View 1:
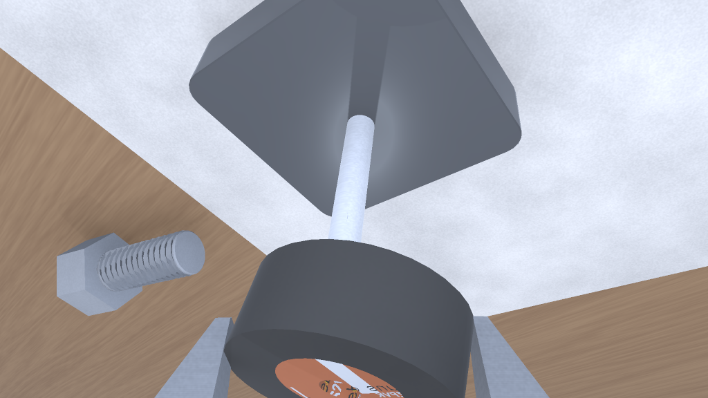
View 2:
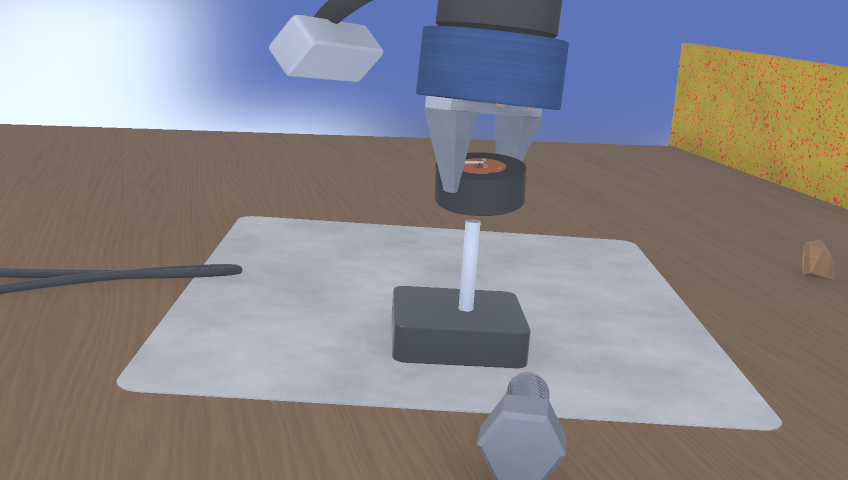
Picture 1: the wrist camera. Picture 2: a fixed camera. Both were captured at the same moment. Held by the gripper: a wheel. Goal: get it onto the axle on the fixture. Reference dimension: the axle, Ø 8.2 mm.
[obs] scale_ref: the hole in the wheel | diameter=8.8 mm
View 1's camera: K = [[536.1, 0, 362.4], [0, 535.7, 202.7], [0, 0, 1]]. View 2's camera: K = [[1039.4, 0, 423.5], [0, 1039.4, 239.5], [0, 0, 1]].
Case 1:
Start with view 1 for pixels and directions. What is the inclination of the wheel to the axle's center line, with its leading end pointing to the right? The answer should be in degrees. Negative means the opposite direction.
8
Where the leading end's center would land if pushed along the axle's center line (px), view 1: (367, 265)
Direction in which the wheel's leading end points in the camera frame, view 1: [0.24, -0.75, 0.61]
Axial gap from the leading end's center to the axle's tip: 10 mm
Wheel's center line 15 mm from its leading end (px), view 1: (346, 366)
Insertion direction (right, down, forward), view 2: [-0.07, 0.97, 0.24]
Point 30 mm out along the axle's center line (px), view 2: (477, 166)
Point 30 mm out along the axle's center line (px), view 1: (323, 387)
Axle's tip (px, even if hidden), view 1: (341, 264)
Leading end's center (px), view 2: (479, 200)
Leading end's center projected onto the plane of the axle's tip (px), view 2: (478, 219)
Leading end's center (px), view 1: (363, 303)
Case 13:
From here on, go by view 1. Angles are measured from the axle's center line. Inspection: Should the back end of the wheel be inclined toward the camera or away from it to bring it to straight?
The back end should be inclined 2° toward the camera.
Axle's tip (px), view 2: (473, 221)
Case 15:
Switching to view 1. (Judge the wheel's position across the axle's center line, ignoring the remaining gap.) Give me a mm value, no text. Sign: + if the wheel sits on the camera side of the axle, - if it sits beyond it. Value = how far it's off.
1
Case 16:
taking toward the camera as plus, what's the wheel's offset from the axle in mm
+1 mm
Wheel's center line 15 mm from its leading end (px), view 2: (480, 174)
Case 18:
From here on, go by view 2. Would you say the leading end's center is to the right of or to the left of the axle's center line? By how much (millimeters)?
3 mm right
